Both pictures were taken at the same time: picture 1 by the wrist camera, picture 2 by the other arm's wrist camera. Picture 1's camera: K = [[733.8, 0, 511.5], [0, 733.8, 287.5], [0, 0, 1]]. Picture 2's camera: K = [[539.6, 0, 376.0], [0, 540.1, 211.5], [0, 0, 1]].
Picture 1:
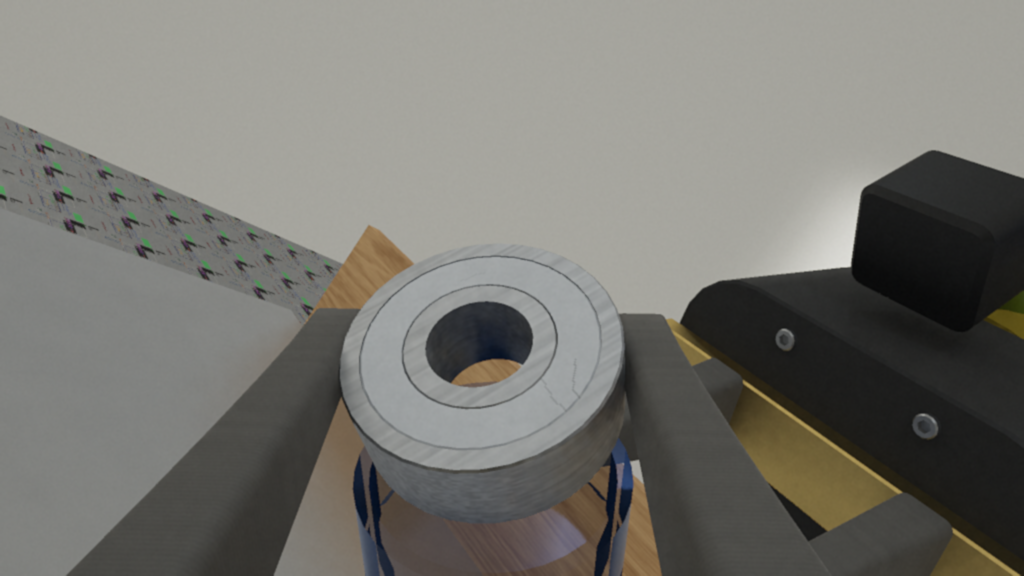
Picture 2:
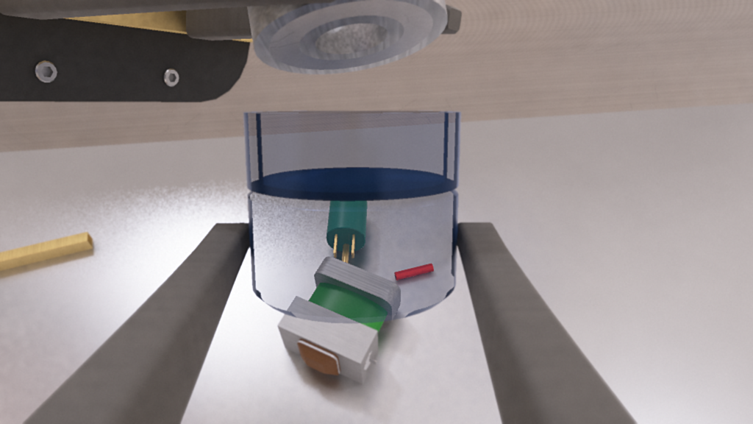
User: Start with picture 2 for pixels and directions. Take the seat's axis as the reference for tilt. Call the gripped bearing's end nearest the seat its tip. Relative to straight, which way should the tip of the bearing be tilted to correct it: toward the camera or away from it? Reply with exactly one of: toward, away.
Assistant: away

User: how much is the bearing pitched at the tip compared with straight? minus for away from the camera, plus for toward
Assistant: +15°

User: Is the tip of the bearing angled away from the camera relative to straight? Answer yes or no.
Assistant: no

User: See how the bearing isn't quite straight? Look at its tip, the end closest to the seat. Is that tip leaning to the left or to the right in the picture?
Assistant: Right
